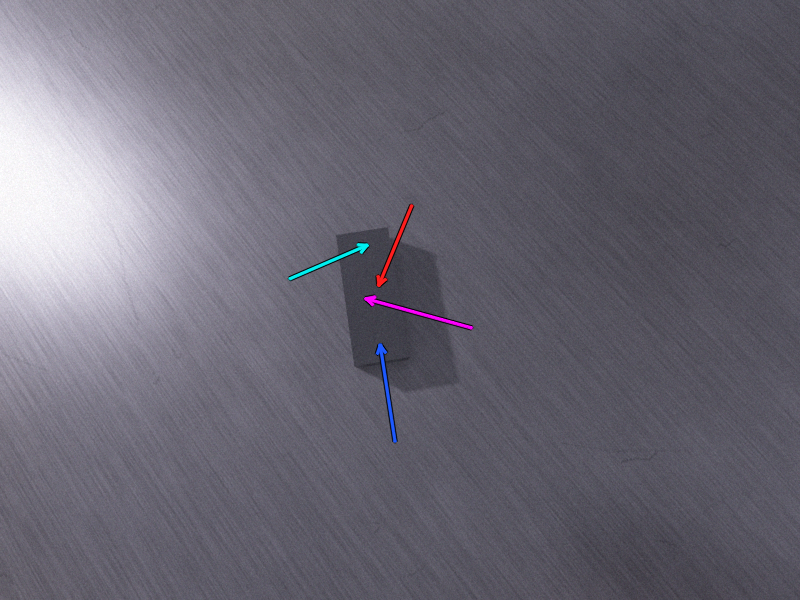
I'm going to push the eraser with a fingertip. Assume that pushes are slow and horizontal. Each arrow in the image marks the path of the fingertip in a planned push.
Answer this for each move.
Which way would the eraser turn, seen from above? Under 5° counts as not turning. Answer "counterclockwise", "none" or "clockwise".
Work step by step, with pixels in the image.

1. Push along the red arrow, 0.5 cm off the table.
Center of mass: [372, 297]
Path: [411, 205] to [378, 285]
The line of the push goes through the center of mass.
The fingertip meets that side 59° from head-on, so it slides along it, and the force ends up right of the center of mass.
That turns it counterclockwise.
Answer: counterclockwise
